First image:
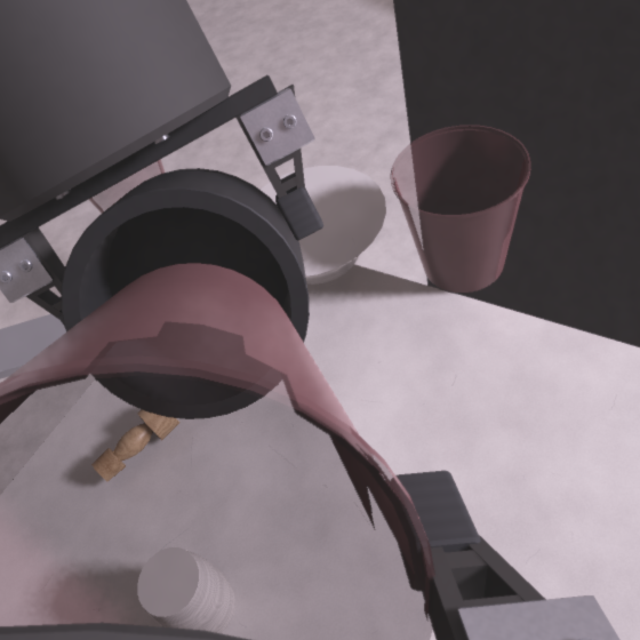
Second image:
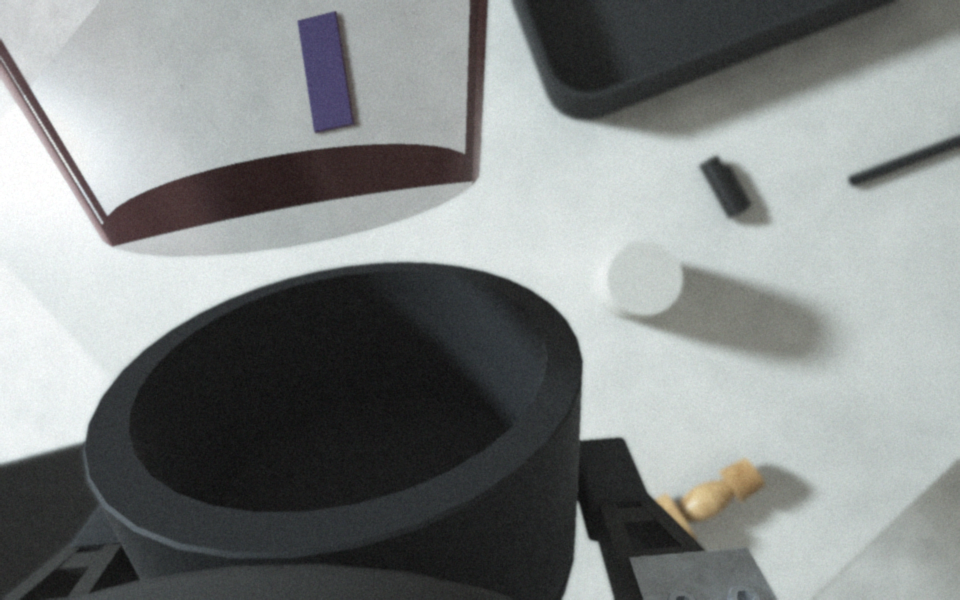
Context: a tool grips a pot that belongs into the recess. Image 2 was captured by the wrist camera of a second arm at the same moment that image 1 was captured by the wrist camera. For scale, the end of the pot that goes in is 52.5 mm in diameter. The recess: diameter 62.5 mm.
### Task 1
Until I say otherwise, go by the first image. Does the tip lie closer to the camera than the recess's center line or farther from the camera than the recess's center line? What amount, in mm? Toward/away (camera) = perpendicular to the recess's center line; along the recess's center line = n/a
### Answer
1 mm farther
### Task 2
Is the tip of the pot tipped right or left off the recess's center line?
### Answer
left
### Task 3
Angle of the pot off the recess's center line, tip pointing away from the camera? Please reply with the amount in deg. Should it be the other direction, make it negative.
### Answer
1
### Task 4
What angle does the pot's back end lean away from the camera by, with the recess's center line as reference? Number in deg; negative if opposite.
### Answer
-1
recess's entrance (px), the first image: (185, 312)
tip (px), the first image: (196, 360)
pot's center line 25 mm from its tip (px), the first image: (188, 409)
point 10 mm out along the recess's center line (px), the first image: (181, 324)
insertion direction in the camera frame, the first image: [-0.02, -0.35, 0.94]
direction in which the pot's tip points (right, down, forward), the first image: [-0.06, -0.35, 0.93]
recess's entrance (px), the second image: (350, 353)
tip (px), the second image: (303, 187)
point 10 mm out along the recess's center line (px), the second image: (339, 298)
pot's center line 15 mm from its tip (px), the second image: (277, 78)
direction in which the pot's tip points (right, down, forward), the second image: [0.09, 0.89, 0.45]
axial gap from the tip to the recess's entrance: 26 mm
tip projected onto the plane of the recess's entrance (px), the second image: (334, 335)
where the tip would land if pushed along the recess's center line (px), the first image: (206, 323)
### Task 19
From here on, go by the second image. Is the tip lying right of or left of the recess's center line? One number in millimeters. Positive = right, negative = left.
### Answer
-2
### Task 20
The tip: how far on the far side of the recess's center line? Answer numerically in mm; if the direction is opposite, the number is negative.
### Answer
7
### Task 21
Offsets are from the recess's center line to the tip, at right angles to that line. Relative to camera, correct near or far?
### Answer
Near
